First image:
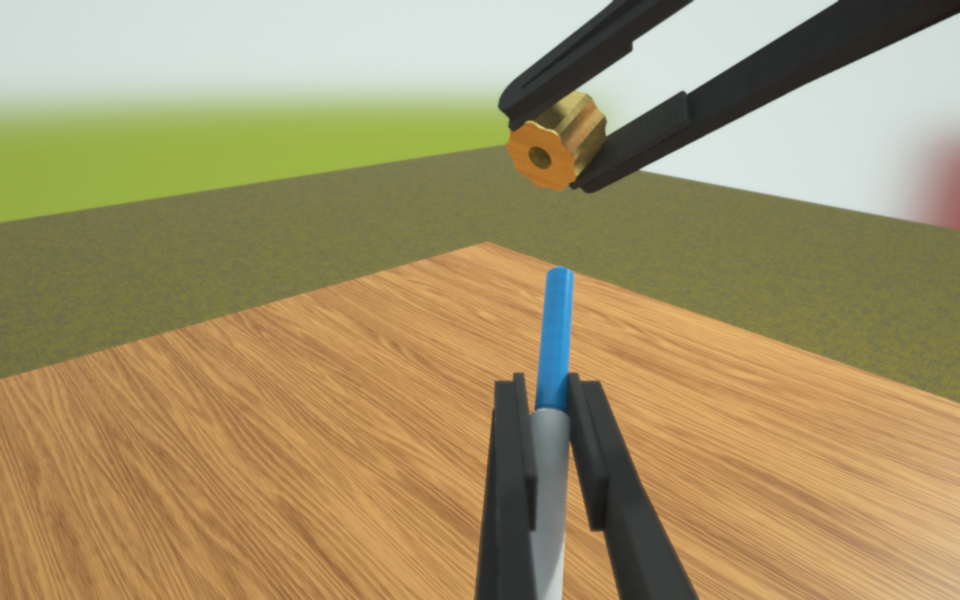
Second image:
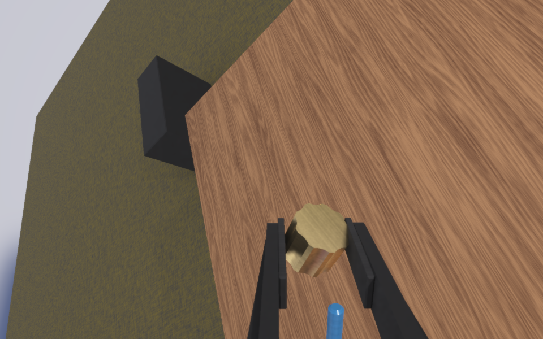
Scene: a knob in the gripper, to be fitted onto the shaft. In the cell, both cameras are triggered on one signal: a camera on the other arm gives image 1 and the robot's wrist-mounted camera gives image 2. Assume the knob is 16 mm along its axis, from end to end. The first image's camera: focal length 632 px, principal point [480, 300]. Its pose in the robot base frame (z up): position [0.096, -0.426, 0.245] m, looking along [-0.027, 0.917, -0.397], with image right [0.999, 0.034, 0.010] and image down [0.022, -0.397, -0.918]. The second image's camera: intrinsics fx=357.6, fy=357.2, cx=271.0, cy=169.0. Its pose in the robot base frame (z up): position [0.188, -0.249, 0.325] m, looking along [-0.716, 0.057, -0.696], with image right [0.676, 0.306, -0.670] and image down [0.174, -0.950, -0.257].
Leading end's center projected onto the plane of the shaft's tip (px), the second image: [305, 309]
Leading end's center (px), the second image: [307, 251]
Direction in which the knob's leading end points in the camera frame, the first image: [-0.57, 0.69, -0.45]
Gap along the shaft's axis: 28 mm
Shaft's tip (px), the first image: [560, 271]
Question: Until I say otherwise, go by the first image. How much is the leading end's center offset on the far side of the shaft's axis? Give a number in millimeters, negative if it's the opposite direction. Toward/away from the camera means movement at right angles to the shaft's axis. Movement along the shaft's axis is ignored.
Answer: -10
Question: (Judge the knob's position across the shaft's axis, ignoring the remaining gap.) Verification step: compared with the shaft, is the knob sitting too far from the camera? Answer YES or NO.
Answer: NO
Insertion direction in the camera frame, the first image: [-0.13, 0.80, -0.58]
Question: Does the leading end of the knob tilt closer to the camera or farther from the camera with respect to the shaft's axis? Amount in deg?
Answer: Farther, 2 degrees
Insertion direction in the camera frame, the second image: [0.01, 0.93, 0.37]
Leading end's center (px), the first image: [539, 157]
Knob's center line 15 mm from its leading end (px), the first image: [570, 124]
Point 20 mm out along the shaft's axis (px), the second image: [339, 266]
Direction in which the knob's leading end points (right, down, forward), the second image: [-0.27, 0.69, 0.67]
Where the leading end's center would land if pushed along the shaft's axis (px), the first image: [530, 240]
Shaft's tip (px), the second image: [336, 306]
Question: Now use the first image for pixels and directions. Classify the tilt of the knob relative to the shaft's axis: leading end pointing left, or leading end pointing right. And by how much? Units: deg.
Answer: Left, 27 degrees
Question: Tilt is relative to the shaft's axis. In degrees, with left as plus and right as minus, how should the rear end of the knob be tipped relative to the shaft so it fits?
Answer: +27°
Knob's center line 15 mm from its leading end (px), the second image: [321, 228]
